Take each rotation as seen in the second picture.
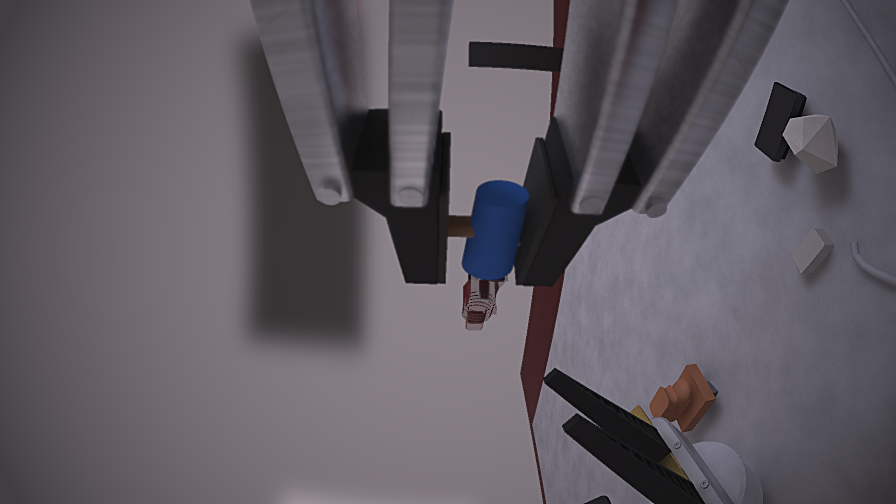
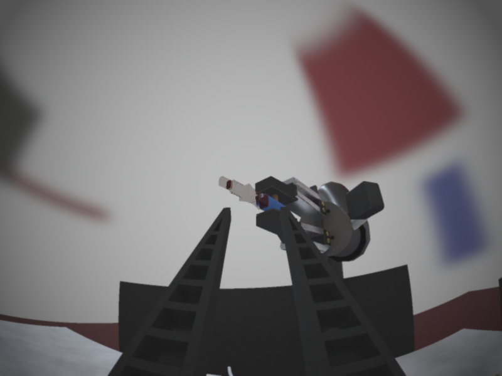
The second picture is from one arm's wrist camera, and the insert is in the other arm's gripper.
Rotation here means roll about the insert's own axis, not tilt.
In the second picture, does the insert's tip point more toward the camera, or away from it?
toward
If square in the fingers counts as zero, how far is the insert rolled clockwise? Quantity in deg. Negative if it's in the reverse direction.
0
